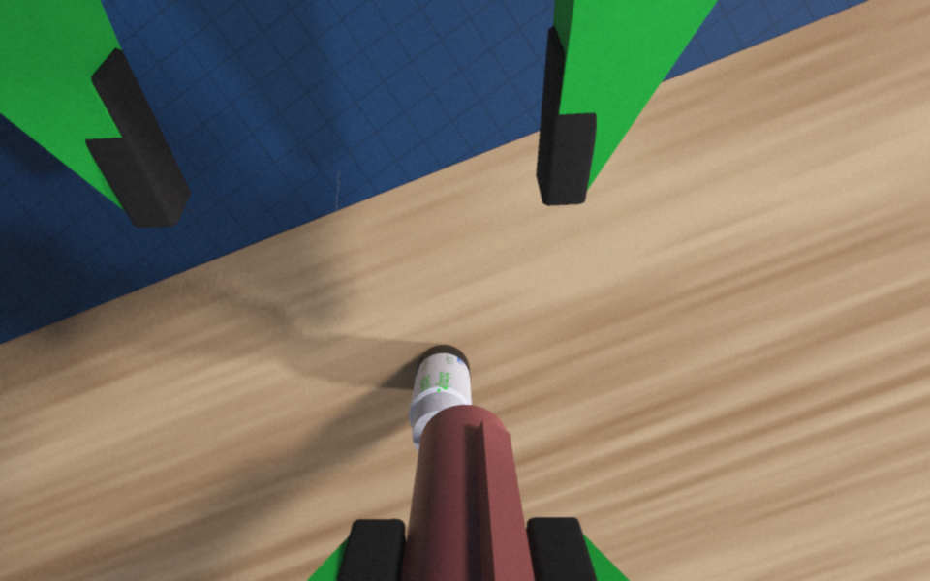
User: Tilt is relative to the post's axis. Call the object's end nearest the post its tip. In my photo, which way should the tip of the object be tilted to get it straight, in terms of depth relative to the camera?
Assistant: Away from the camera

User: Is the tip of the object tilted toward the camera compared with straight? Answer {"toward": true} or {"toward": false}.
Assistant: {"toward": true}

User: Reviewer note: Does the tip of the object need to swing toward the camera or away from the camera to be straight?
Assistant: The tip needs to swing 2° away from the camera.

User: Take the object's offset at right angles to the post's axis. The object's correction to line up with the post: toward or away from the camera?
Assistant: Away

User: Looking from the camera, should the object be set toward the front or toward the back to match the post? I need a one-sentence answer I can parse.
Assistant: It should be set toward the back.

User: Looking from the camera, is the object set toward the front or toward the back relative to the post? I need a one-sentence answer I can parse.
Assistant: It is set toward the front.

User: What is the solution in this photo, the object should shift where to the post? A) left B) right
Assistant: A

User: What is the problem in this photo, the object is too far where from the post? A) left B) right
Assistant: B
